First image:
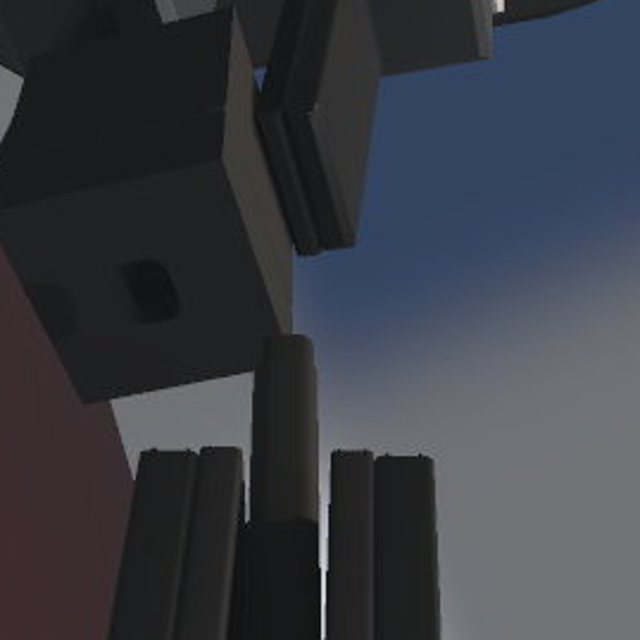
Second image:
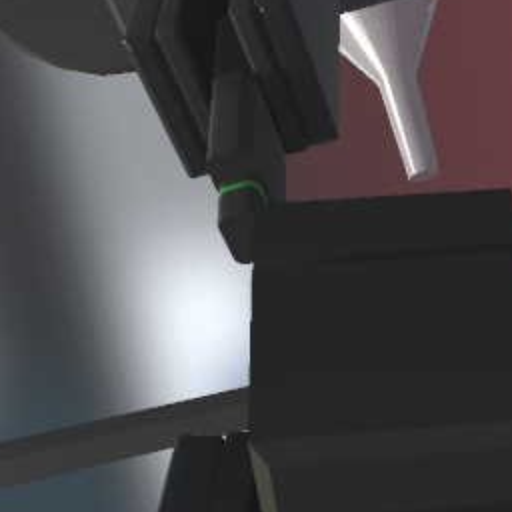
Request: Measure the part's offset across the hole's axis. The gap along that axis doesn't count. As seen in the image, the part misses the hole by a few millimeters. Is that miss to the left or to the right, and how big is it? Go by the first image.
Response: To the right, 10.4 mm

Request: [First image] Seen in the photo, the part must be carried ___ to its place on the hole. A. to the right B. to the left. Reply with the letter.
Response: B

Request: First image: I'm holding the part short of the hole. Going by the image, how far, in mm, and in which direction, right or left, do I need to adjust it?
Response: 10.4 mm, left

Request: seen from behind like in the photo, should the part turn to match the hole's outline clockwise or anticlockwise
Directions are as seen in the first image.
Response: anticlockwise

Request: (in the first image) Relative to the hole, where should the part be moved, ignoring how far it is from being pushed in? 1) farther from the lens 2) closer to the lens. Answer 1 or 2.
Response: 1

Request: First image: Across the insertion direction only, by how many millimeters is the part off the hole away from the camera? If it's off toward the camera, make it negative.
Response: -3.5 mm
